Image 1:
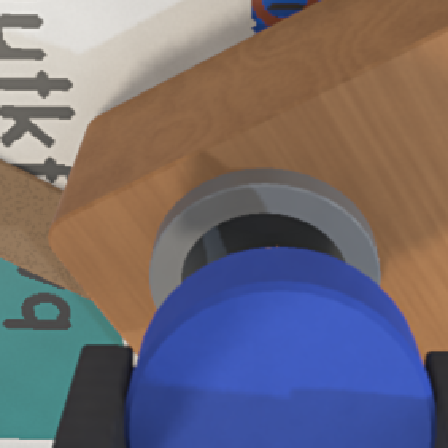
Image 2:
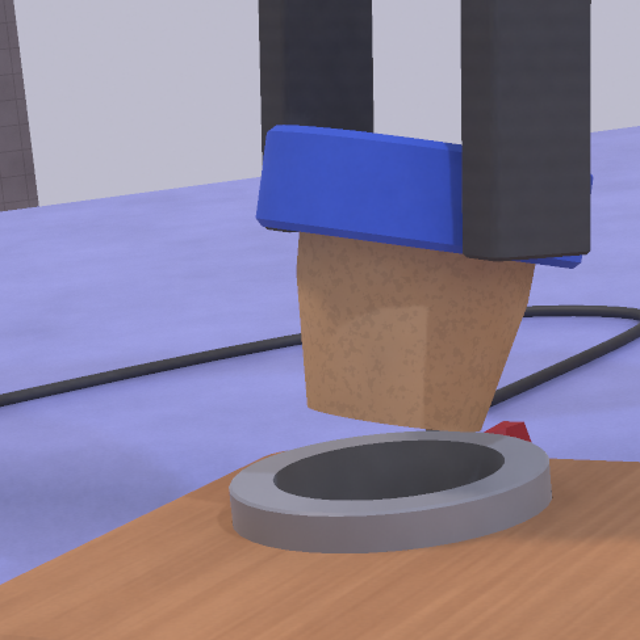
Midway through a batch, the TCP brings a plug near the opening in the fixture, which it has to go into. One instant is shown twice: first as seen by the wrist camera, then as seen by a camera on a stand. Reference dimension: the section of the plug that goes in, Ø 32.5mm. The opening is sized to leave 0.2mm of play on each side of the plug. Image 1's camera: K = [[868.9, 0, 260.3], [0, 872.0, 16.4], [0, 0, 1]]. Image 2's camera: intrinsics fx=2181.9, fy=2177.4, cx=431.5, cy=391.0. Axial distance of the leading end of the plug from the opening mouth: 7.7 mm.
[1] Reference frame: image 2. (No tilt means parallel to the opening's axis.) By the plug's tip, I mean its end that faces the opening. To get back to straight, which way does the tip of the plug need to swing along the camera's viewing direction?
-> Away from the camera
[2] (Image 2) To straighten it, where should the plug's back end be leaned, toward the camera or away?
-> It should be leaned toward the camera.
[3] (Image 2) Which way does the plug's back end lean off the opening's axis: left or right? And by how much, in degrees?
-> Right, 12.9 degrees
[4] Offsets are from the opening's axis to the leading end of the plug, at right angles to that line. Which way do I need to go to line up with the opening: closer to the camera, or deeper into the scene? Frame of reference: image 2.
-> Deeper into the scene.
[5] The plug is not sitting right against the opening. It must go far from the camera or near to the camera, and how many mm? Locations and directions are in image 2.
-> Far from the camera, by 2 mm.
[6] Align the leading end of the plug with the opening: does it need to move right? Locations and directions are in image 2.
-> No
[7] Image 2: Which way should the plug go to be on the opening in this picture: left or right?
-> left
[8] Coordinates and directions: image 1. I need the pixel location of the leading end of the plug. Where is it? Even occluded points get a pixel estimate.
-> (276, 309)
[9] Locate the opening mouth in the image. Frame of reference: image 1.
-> (264, 282)
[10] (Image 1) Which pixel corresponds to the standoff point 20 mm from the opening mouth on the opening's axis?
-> (264, 360)
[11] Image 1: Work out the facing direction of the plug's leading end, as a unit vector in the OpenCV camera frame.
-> [0.01, -0.14, 0.99]
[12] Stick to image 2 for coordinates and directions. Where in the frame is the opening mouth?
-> (388, 468)
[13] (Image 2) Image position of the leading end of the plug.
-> (394, 418)
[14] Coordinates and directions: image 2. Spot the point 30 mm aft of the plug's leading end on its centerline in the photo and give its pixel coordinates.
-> (423, 204)
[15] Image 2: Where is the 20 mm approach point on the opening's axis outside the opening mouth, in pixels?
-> (376, 330)
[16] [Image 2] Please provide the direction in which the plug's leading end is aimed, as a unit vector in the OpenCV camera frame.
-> [-0.14, 0.99, 0.07]
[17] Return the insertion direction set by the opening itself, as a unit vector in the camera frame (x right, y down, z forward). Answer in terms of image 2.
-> [0.08, 0.97, 0.21]
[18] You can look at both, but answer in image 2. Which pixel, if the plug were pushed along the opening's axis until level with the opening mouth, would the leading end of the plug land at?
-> (399, 471)
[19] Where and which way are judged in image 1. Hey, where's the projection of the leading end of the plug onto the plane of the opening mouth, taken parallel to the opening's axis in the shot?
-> (276, 281)
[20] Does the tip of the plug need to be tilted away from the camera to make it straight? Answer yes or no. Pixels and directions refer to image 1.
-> no
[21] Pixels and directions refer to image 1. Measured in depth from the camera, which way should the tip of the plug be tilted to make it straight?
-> Toward the camera
